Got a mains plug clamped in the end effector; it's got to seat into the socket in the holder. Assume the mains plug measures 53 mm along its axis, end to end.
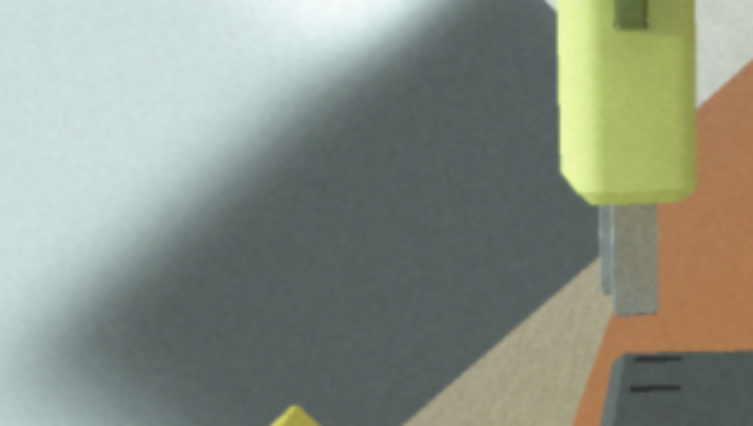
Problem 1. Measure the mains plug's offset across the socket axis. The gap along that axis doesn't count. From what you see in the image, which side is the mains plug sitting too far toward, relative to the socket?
The left
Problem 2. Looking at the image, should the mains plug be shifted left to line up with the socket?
No
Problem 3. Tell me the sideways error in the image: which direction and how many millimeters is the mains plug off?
Left, 3.9 mm
